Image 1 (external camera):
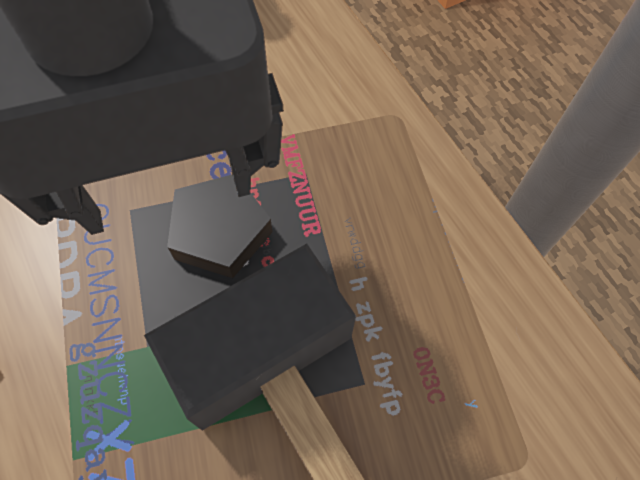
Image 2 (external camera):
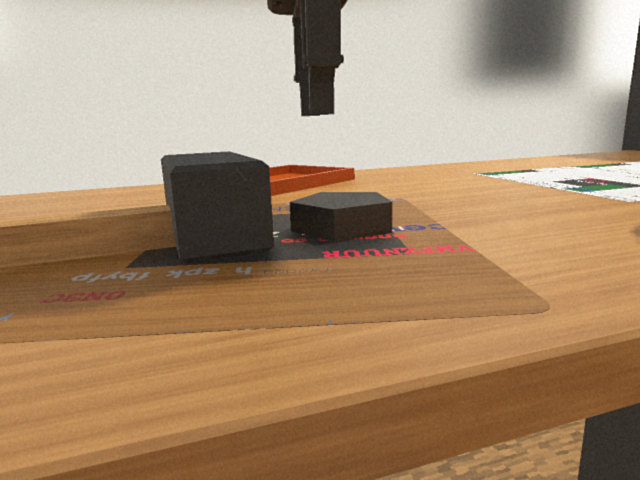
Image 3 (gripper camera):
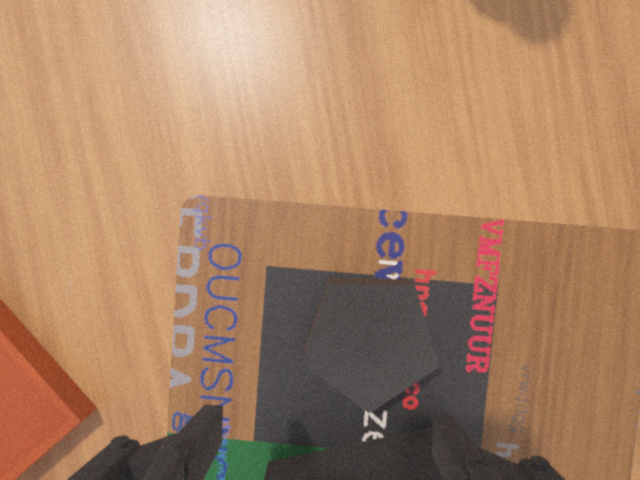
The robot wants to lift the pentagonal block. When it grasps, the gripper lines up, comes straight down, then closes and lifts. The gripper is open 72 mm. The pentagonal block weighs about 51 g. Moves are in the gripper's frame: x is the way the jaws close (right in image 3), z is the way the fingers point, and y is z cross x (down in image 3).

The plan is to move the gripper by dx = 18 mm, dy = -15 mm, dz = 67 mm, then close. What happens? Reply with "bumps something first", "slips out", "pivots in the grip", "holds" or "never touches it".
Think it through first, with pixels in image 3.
Open fingertips: [295, 328] and [435, 333]
Their height above the table: 6 mm
Way in: clear.
The fingers overlap it by 14 mm from their tips.
Width at the pads: 61 mm
Once gripped, the pads press on it about 20° from head-on.
Weight: about 51 g
Center of mass: [368, 336], 2 mm horizontally from the middle of where it's gripped
The pads can hold that.
Answer: holds

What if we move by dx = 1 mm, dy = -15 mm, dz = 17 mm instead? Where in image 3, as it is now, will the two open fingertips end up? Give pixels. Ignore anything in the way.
[238, 363] and [425, 370]

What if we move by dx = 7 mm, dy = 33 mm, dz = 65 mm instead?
[270, 420] and [409, 426]

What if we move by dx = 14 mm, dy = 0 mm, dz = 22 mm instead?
[271, 397] and [453, 405]

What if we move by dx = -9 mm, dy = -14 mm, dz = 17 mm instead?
[212, 365] and [398, 373]

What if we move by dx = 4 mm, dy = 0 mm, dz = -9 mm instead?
[226, 440] and [452, 451]

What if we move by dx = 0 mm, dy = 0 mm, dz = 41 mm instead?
[248, 376] and [408, 383]
